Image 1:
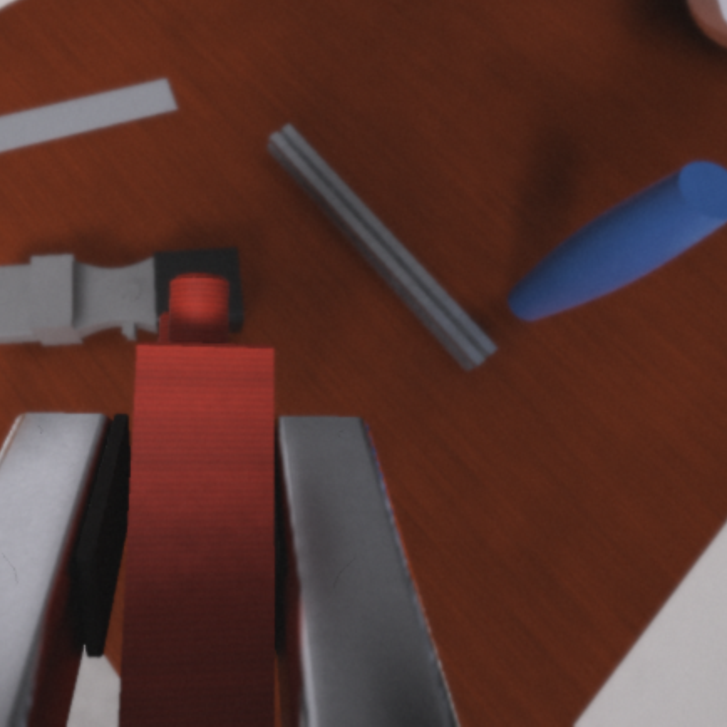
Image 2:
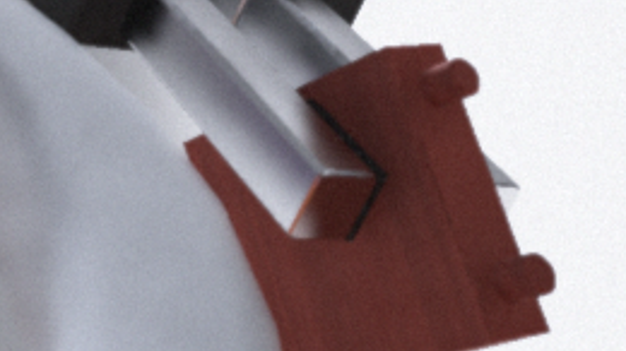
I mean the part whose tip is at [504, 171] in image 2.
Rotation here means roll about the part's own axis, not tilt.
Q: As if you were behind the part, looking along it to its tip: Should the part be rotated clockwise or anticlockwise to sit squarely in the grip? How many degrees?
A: Anticlockwise, 8°
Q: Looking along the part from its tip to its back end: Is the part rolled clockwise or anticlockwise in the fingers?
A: Anticlockwise
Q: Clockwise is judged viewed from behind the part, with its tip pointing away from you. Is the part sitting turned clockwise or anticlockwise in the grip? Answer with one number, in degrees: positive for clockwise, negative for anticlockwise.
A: 8
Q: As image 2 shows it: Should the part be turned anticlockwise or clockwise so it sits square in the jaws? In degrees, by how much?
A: Clockwise, 8°
